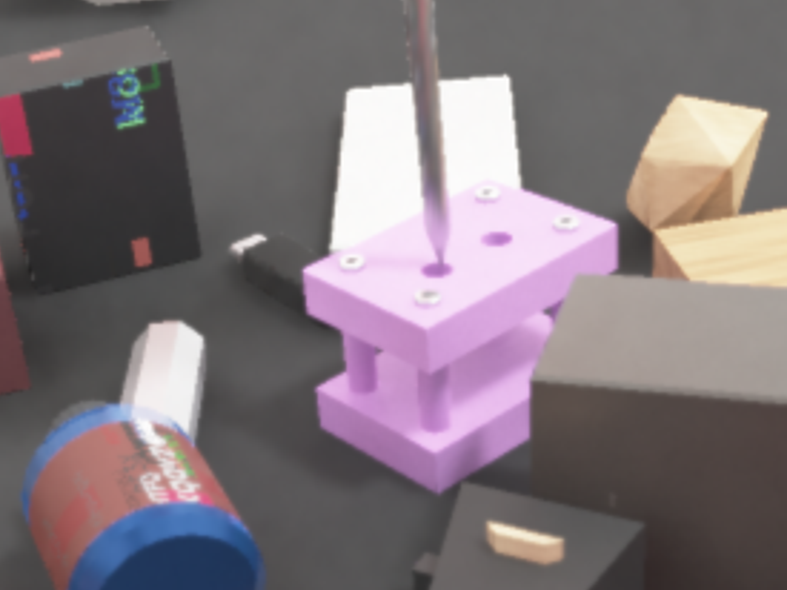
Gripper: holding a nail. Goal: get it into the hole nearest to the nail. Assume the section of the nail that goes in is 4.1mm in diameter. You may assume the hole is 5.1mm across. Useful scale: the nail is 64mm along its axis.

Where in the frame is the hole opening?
[437, 270]

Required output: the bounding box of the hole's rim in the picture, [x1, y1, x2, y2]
[420, 262, 453, 278]

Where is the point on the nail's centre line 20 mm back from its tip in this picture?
[430, 142]

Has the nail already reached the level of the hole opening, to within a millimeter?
yes

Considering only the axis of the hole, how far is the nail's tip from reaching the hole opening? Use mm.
0.2 mm

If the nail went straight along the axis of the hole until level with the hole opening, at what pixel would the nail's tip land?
[441, 265]

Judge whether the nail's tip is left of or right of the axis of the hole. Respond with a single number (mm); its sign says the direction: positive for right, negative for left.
0.7

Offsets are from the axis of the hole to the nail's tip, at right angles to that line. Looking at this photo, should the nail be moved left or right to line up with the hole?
It should be moved left.

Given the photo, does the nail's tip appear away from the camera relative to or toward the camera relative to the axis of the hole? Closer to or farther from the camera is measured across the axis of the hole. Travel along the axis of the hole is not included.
away

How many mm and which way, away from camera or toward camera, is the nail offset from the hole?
1.5 mm away from the camera.
